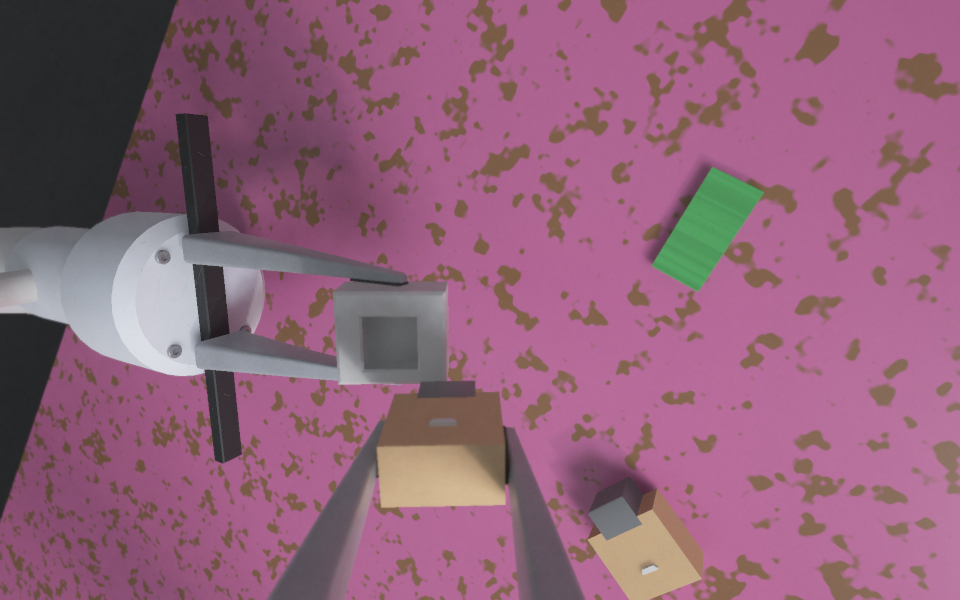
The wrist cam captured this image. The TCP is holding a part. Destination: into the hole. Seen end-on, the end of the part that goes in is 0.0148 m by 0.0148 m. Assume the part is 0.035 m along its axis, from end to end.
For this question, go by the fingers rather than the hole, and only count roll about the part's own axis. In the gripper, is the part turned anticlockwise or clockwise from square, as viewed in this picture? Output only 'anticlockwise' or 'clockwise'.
anticlockwise

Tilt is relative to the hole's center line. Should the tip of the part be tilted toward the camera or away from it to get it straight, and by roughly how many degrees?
Away from the camera, 2°

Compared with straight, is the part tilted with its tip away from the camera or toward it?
It's tilted with its tip toward the camera.

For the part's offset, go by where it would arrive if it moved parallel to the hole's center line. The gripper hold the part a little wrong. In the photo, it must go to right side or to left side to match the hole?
Left side

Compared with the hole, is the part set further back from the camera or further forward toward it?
Further back

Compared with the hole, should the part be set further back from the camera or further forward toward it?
Further forward
